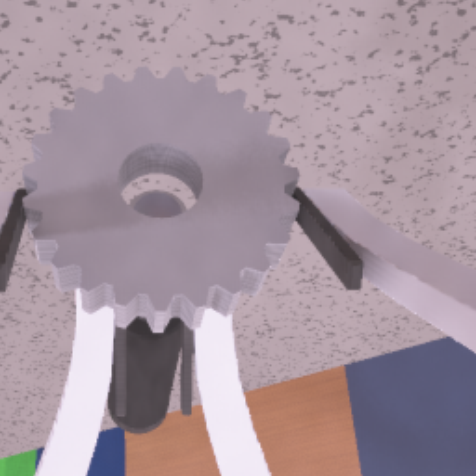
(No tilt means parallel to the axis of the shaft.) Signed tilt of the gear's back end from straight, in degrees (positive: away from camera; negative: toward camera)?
-2.1°
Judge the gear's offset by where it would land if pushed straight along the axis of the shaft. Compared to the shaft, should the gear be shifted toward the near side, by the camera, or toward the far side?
Toward the far side, 1 mm.
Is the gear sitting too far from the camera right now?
No
